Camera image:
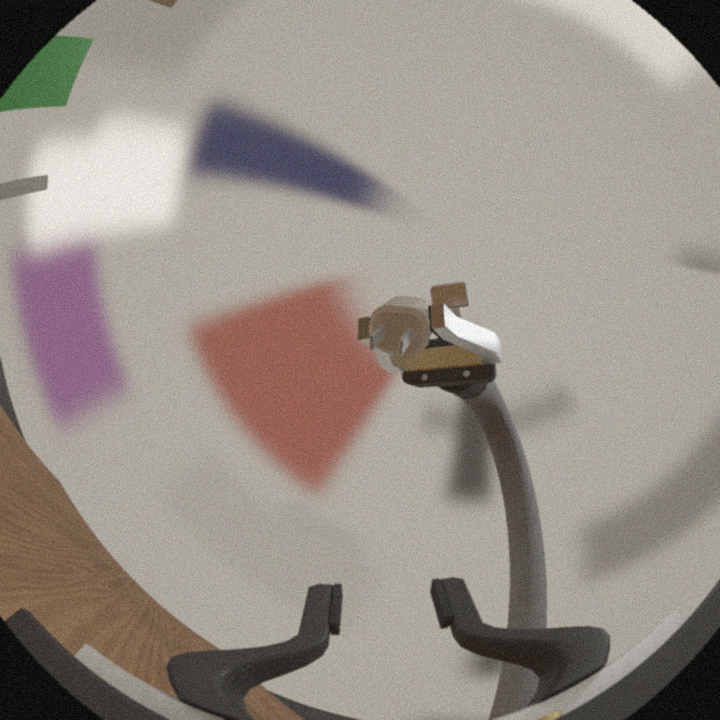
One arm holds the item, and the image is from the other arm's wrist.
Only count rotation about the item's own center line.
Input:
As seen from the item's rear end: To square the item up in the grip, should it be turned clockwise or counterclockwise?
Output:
Clockwise
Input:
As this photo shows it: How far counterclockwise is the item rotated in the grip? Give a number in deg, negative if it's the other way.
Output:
-18
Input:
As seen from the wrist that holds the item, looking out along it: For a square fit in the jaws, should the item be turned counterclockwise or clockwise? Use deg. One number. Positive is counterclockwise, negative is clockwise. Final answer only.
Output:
-18
